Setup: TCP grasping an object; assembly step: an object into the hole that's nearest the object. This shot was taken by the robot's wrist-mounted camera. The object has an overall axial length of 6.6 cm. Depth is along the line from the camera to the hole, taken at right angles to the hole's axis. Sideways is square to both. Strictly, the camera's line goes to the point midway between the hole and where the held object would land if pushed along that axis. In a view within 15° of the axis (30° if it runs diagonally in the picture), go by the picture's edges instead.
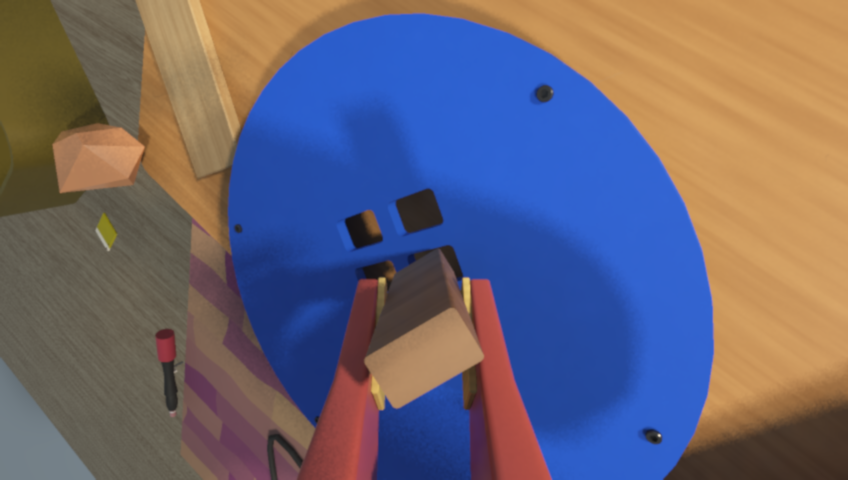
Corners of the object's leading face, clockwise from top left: [393, 274], [438, 247], [455, 274], [409, 301]
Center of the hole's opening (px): [434, 267]

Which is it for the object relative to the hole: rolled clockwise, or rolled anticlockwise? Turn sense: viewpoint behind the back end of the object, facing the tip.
Anticlockwise

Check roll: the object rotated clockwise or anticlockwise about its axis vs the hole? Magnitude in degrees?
11° anticlockwise
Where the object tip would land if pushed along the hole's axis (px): [434, 267]
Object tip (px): [424, 274]
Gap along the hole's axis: 6.5 mm
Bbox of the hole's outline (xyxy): [405, 243, 465, 289]
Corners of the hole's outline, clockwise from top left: [405, 255], [452, 243], [465, 279], [417, 289]

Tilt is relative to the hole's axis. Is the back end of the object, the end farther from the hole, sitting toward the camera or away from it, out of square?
Toward the camera

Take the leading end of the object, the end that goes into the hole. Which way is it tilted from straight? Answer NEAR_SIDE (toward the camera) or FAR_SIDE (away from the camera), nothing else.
FAR_SIDE

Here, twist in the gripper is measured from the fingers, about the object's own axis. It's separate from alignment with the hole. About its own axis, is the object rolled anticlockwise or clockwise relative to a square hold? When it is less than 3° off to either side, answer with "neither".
Anticlockwise
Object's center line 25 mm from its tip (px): [424, 294]
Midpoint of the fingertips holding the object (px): [424, 291]
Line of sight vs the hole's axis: 37°
